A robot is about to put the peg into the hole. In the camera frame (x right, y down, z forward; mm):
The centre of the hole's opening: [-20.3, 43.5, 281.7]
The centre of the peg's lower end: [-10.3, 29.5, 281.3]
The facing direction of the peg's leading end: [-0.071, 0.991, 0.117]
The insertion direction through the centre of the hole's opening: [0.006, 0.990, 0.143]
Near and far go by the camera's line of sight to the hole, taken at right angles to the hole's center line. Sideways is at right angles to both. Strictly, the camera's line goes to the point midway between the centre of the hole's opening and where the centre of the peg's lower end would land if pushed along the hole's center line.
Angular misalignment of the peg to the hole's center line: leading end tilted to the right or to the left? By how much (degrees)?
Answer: Left, 4.5°
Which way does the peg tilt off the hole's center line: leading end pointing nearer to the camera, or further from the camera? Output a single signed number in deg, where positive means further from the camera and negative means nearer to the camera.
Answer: -1.2
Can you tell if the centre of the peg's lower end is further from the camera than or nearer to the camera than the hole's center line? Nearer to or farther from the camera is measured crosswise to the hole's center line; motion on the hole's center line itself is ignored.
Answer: Further
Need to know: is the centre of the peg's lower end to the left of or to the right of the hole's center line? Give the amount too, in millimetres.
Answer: Right, 10 mm
